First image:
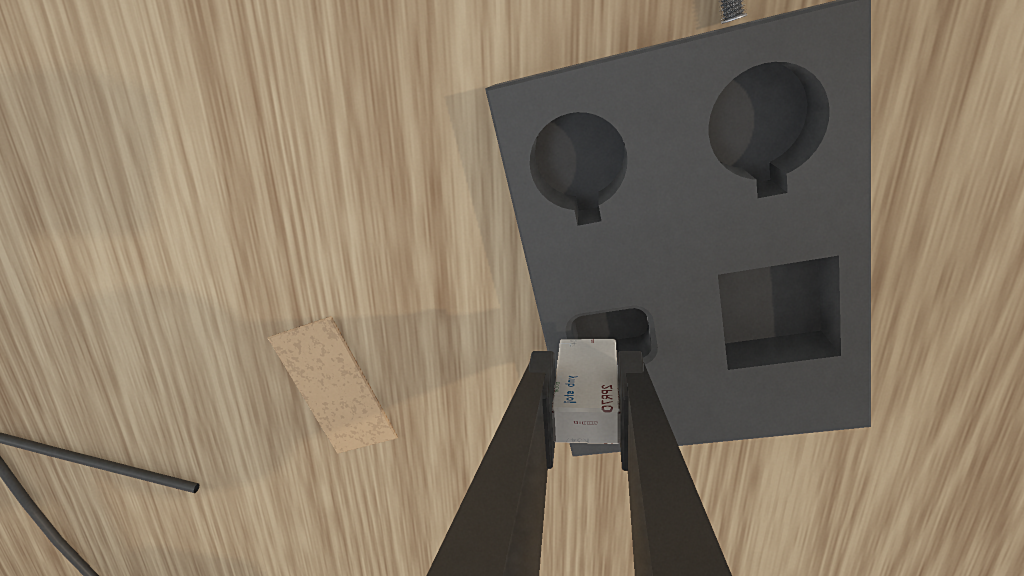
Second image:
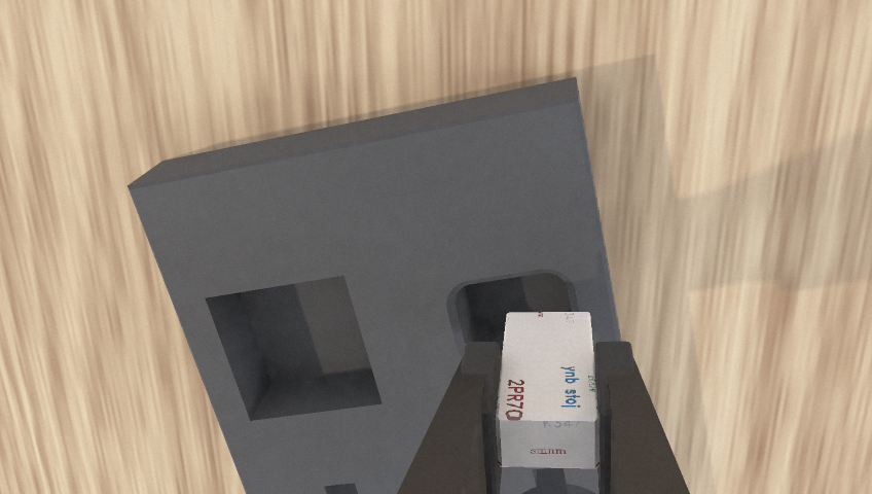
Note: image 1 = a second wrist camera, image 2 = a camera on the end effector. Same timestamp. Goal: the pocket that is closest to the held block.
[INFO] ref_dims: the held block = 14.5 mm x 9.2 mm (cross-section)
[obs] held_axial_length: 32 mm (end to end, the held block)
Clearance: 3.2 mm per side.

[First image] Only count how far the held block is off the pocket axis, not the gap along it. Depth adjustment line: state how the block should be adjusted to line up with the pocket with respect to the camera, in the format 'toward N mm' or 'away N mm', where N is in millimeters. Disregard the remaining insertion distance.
toward 0.6 mm
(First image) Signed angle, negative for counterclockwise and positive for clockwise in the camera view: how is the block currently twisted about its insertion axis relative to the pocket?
9°
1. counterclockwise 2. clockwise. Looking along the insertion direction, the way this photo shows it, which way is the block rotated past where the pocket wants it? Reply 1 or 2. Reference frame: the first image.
2
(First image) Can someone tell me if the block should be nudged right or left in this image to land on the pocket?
It should be nudged right.
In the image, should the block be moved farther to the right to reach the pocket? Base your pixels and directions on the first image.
Yes
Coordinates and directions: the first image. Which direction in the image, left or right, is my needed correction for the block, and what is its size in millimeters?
Right, 6.4 mm
